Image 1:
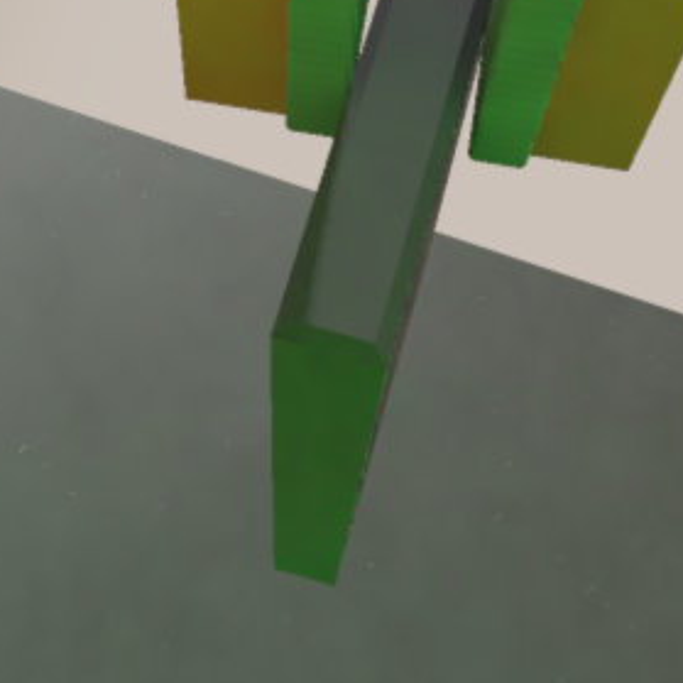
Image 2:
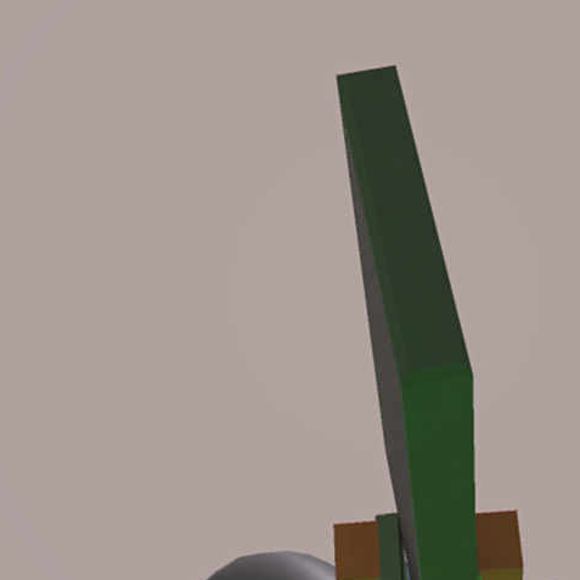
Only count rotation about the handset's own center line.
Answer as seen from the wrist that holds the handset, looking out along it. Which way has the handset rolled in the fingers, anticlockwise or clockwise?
Clockwise
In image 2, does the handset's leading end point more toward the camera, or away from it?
Toward
